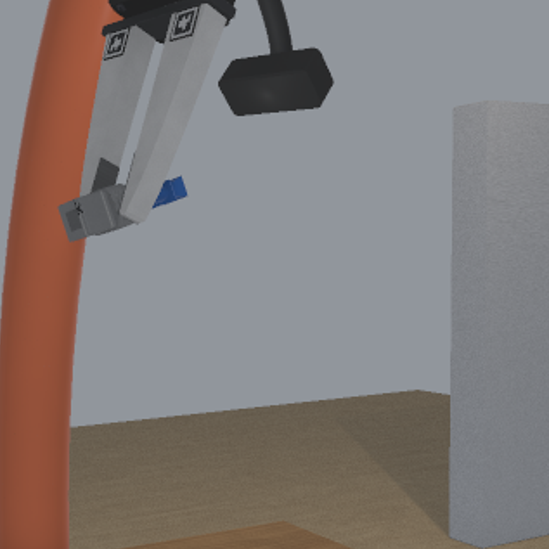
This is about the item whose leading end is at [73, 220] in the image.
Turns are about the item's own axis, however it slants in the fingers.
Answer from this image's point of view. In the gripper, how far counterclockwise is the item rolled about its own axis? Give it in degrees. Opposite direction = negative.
11
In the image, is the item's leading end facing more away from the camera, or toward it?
Toward
